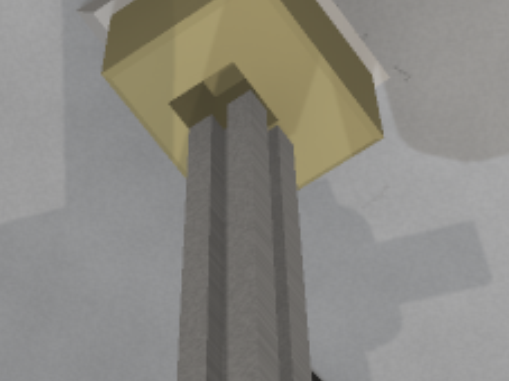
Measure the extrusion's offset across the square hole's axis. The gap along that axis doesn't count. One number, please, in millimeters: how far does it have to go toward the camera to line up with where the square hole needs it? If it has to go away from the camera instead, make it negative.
+2.8 mm

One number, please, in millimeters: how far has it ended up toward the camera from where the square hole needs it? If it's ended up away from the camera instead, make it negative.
-2.8 mm

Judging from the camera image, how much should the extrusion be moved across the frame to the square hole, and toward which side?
2.4 mm toward the left
